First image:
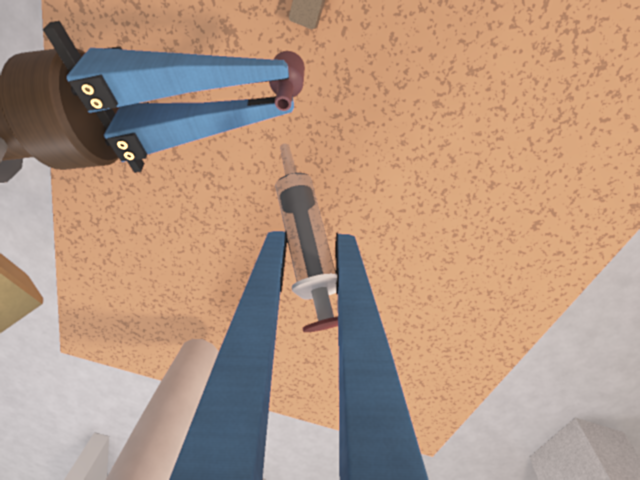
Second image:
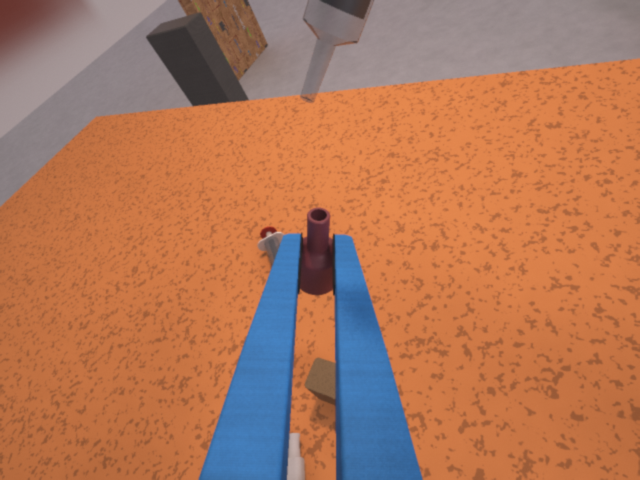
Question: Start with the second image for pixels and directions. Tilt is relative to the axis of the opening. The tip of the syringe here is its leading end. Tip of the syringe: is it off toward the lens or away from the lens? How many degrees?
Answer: Toward the lens, 13.0°
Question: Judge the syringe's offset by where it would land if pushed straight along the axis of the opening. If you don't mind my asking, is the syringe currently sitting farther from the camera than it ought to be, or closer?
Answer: farther
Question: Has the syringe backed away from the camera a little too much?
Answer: Yes
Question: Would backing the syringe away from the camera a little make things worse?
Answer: Yes
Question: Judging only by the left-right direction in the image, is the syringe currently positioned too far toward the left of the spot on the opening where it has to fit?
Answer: Yes
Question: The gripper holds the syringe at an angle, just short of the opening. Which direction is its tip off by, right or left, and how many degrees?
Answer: Left, 19.0 degrees
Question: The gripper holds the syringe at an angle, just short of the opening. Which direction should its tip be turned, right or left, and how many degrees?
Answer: Right, 19.0 degrees
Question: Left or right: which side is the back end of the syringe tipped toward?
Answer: Right
